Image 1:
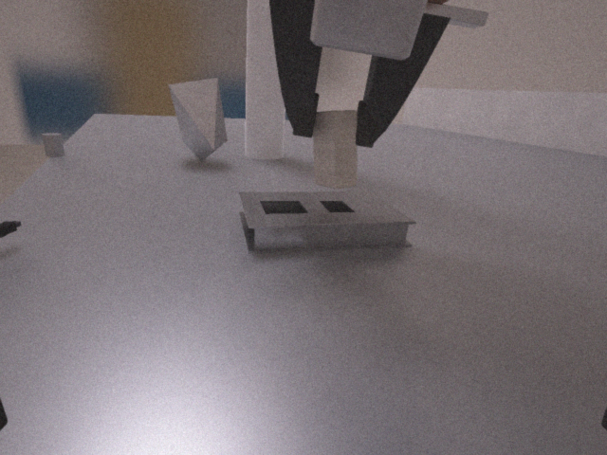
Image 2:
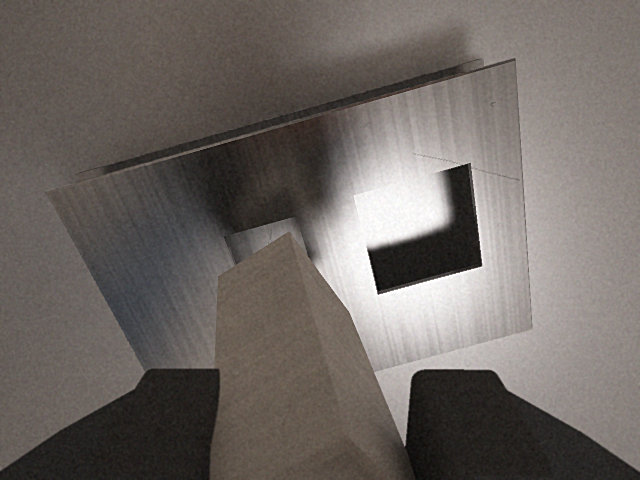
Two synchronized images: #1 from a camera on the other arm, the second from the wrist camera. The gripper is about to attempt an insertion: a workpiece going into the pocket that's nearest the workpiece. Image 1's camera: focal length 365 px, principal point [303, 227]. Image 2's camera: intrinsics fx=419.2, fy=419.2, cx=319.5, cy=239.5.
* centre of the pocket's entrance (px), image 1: [336, 206]
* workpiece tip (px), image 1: [335, 185]
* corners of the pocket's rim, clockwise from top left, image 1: [319, 201], [342, 200], [355, 212], [329, 212]
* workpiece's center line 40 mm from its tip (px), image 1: [334, 115]
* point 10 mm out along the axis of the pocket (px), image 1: [338, 190]
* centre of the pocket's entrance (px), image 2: [275, 273]
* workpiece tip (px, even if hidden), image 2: [287, 293]
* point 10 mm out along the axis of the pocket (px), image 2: [275, 296]
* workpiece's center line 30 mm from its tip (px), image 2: [315, 427]
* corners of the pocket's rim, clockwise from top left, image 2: [223, 236], [295, 216], [323, 306], [257, 324]
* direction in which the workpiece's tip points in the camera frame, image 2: [-0.19, -0.46, 0.87]
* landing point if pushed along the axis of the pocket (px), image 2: [286, 261]
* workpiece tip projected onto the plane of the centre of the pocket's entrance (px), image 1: [332, 207]
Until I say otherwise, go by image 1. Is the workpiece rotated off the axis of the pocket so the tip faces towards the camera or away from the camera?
towards
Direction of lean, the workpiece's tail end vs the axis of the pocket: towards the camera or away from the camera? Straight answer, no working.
away
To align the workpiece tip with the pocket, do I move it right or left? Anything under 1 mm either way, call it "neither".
right
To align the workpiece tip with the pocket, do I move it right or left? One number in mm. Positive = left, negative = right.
-2.1
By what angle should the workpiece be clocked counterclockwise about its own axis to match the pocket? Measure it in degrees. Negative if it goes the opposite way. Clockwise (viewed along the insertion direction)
-17
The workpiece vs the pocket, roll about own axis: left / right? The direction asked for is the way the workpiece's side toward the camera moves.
right
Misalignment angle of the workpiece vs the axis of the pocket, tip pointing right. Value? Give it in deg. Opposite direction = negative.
+6
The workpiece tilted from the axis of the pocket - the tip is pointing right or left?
right
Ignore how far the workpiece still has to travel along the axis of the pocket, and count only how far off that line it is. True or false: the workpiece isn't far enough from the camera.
True
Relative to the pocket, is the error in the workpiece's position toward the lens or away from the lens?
Toward the lens
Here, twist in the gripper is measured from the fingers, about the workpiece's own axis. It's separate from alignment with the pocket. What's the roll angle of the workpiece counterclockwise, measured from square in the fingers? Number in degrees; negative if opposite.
+31
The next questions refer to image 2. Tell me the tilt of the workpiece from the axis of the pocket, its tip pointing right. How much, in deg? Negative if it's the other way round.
-6
